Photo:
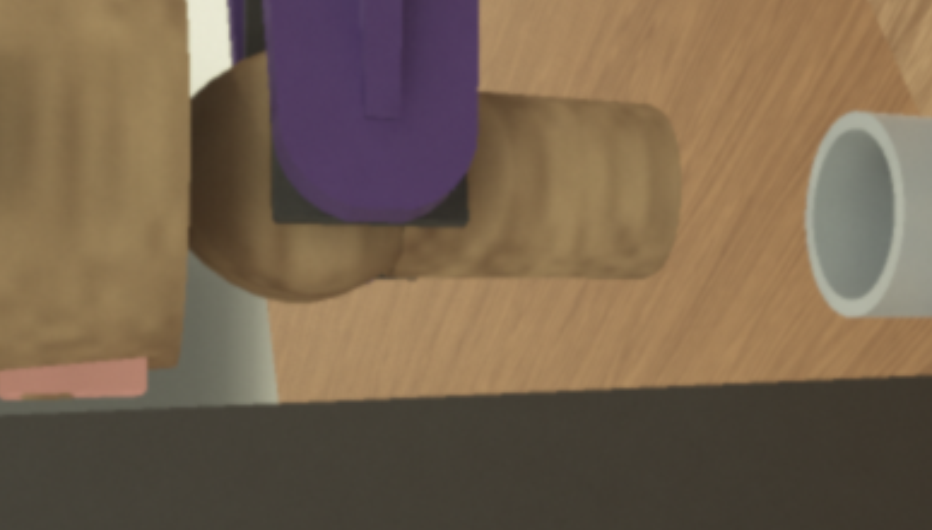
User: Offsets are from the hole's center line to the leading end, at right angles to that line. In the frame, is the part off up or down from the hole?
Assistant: up
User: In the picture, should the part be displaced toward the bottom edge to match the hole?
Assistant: Yes
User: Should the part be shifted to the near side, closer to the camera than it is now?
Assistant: Yes
